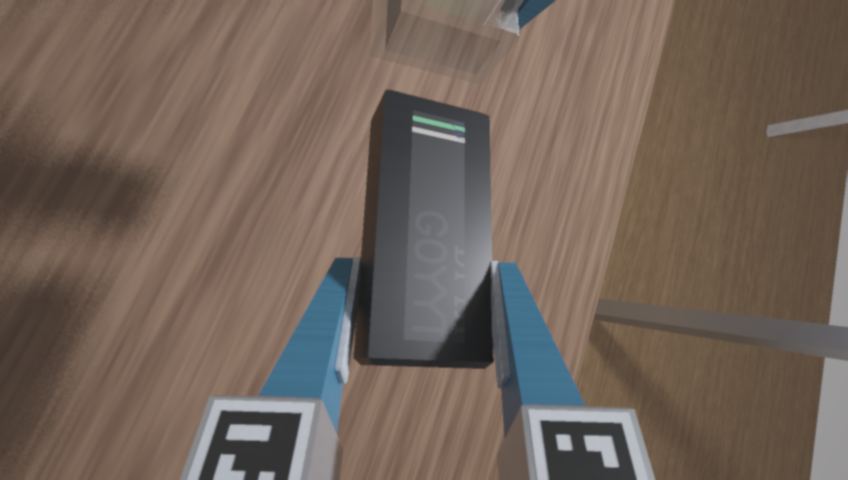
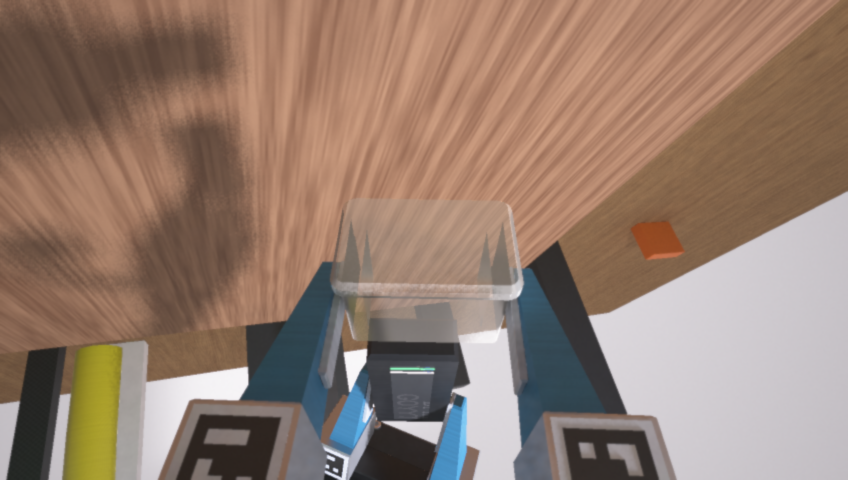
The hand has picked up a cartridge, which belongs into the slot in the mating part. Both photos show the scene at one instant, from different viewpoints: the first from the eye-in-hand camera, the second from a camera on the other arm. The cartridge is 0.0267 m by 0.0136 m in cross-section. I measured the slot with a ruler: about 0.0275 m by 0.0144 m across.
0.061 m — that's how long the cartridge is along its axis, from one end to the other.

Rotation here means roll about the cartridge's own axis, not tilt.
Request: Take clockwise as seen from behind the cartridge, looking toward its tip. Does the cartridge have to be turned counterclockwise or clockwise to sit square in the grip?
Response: Counterclockwise

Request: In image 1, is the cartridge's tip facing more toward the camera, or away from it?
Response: Away

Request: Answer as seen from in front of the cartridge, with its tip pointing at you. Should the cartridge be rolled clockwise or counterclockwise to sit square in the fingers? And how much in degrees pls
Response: Clockwise, 20.5°

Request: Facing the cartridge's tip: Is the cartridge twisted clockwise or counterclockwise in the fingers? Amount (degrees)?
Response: Counterclockwise, 20.5°
